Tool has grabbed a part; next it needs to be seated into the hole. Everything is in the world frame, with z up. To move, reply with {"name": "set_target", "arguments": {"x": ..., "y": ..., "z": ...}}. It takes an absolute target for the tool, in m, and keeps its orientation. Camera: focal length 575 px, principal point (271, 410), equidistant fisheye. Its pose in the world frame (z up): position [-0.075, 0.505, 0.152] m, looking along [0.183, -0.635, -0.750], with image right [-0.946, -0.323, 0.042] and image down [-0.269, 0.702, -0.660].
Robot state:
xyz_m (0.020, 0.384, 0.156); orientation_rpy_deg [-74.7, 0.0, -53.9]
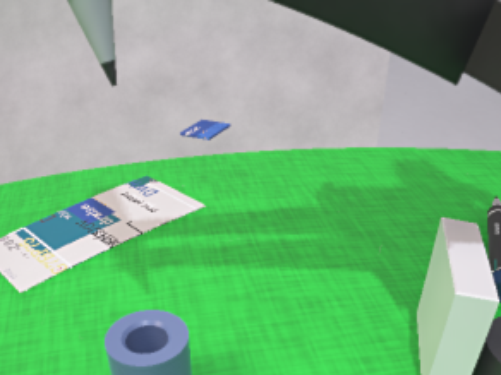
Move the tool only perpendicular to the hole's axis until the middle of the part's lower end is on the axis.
{"name": "set_target", "arguments": {"x": 0.019, "y": 0.384, "z": 0.156}}

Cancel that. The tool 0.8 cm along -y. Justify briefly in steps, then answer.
Now at (0.020, 0.384, 0.156)
Move by (0.000, -0.008, 0.000)
x: 0.020 + 0.000 = 0.020
y: 0.384 - 0.008 = 0.376
z: 0.156 + 0.000 = 0.156
Answer: {"name": "set_target", "arguments": {"x": 0.020, "y": 0.376, "z": 0.156}}
